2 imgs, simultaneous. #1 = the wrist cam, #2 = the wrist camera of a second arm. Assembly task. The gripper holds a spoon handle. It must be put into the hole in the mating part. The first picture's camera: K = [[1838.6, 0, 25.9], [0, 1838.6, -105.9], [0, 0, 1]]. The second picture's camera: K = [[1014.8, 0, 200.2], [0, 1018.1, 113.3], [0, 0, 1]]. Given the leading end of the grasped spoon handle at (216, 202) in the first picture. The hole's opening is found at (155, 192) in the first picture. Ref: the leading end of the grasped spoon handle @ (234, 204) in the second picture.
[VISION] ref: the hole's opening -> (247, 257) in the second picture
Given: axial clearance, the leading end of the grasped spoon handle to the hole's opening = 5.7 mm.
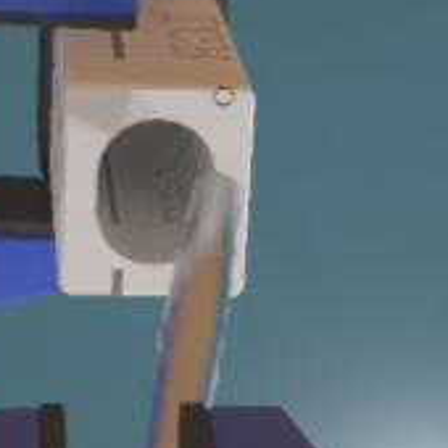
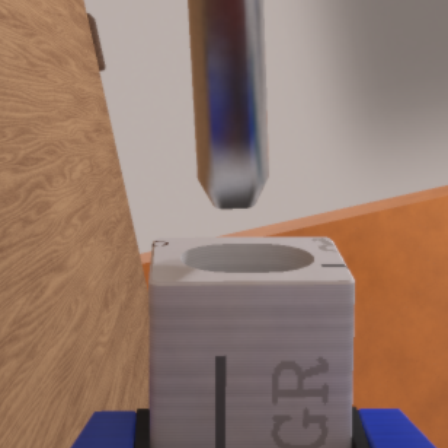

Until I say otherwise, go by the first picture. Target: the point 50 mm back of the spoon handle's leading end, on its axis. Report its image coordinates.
(180, 402)

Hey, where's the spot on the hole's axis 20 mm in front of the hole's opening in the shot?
(171, 268)

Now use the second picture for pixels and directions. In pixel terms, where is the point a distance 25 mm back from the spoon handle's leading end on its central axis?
(226, 23)

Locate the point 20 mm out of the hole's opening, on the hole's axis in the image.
(248, 105)

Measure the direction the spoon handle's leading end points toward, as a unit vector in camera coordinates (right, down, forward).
[0.05, 0.95, 0.31]

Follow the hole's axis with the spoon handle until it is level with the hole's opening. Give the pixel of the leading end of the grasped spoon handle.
(234, 244)

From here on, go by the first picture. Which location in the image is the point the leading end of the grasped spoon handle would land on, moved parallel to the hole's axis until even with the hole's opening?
(211, 182)

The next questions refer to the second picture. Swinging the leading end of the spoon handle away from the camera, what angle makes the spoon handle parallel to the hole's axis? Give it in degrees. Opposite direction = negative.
-10

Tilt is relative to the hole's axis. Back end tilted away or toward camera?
toward

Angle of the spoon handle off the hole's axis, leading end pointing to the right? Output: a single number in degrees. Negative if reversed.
2

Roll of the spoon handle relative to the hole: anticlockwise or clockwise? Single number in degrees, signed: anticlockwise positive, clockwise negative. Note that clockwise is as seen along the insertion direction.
-4

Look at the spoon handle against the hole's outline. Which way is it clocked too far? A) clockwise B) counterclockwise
A

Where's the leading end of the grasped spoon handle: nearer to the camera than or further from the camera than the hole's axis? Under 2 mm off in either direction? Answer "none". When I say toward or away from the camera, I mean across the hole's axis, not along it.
further

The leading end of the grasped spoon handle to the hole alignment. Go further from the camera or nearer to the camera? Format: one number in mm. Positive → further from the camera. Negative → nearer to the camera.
-6

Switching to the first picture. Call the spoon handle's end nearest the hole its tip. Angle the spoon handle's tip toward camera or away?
toward

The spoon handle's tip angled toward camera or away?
away
